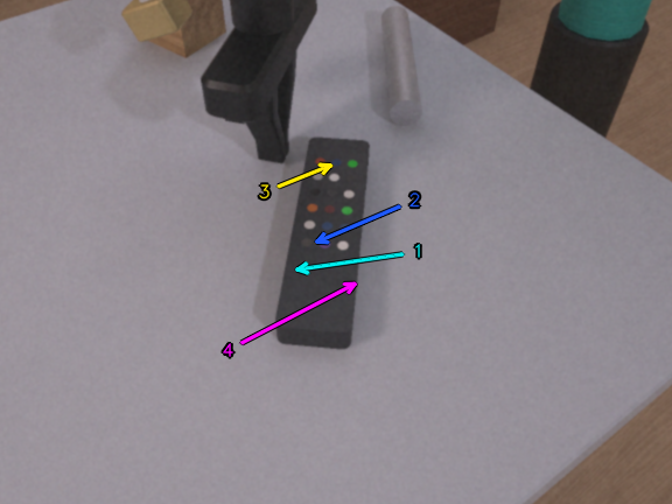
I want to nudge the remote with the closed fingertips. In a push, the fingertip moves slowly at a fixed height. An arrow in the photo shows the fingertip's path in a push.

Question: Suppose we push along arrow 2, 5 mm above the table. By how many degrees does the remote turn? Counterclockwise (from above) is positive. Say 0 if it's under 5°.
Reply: 0
